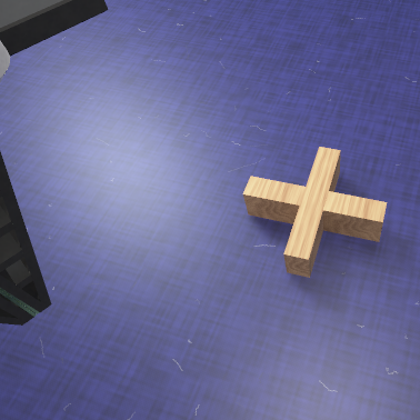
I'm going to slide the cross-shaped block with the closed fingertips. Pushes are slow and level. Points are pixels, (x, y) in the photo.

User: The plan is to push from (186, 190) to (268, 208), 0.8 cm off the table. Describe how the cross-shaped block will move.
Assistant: It slides along with almost no turn.
